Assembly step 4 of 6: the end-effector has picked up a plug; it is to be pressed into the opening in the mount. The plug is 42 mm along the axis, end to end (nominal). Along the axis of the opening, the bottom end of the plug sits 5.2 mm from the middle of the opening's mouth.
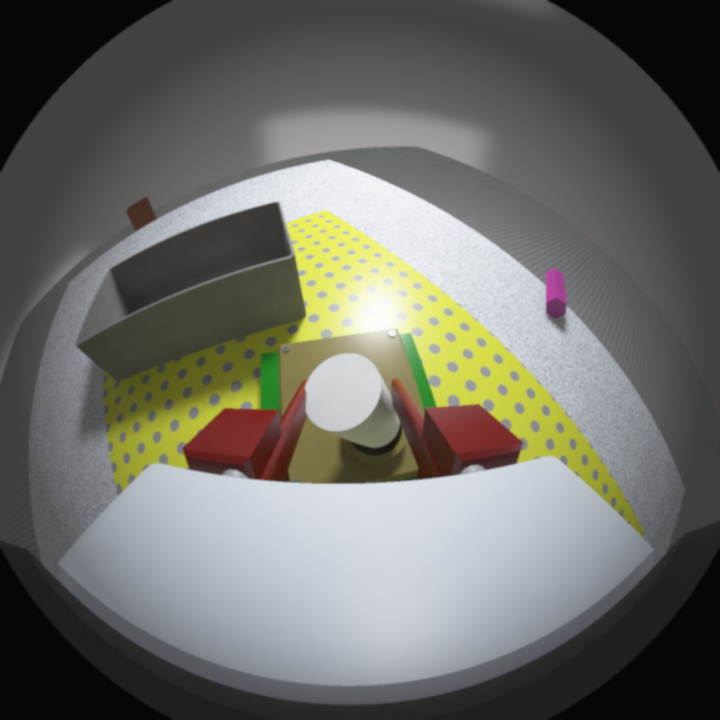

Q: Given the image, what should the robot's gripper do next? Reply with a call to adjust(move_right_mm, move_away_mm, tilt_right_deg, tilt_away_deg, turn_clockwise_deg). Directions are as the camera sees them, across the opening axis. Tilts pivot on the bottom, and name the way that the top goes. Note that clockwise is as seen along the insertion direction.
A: adjust(0.3, -1.0, 20, 7, 0)

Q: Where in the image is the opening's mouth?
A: (374, 428)

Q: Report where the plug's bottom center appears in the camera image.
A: (375, 423)

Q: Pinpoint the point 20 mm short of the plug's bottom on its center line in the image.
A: (361, 410)

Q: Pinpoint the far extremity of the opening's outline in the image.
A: (381, 404)

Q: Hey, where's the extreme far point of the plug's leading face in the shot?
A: (380, 401)

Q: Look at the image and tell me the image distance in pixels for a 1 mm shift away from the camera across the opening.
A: 1.9

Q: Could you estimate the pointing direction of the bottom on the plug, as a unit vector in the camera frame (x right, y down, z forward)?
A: [0.33, 0.48, 0.81]

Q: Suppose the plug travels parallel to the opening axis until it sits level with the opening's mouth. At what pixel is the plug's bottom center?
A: (374, 426)

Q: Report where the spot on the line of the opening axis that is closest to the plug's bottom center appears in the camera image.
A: (375, 425)
